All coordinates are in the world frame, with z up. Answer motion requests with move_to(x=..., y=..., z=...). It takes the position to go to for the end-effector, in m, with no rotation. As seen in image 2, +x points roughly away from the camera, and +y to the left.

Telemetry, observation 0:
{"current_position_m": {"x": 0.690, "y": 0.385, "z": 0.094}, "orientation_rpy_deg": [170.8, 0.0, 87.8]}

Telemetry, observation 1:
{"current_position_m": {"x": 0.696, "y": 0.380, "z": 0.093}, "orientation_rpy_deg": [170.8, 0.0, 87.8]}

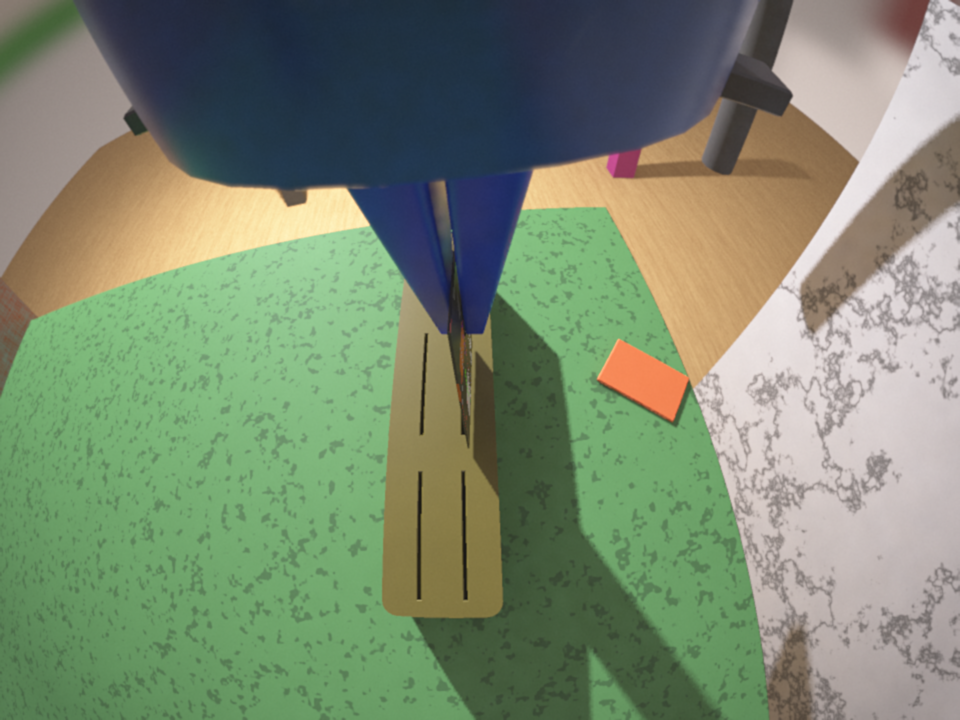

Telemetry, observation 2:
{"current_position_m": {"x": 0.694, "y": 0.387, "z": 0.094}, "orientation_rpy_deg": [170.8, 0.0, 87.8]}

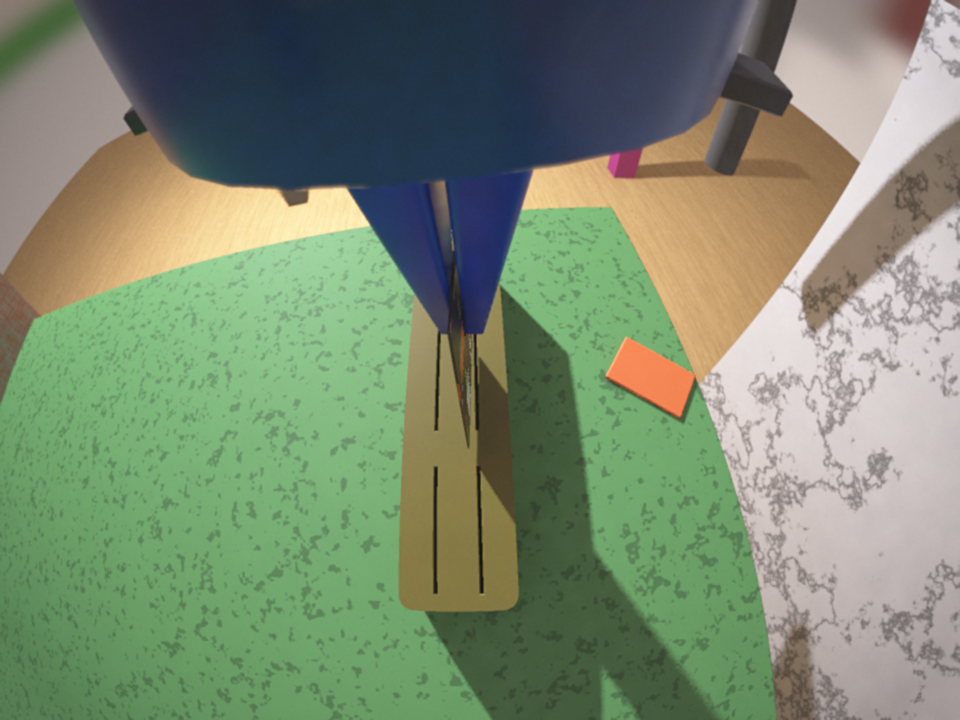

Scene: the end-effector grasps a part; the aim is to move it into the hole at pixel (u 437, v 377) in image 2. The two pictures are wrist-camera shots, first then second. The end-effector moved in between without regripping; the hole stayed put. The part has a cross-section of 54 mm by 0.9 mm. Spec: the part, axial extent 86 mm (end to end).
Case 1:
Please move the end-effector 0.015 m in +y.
move_to(x=0.694, y=0.402, z=0.094)

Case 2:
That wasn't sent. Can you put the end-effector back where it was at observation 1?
move_to(x=0.696, y=0.380, z=0.093)
